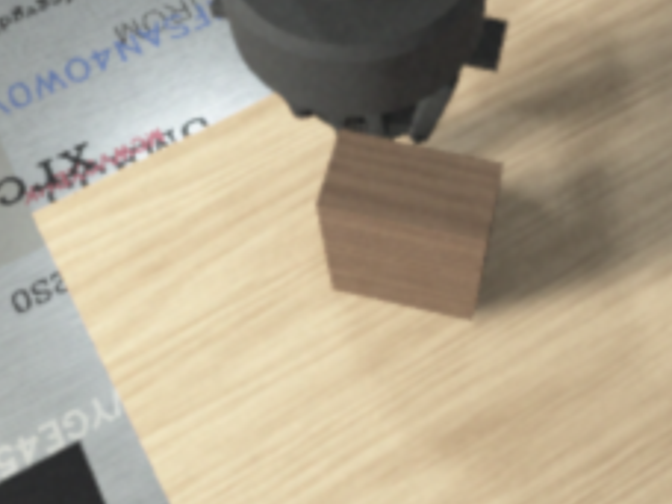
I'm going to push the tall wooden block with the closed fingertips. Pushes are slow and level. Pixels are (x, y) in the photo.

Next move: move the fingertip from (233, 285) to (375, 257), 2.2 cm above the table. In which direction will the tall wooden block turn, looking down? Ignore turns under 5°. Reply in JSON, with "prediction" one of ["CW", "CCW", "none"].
{"prediction": "none"}

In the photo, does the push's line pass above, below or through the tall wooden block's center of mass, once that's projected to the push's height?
Through it

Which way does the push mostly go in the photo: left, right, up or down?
right
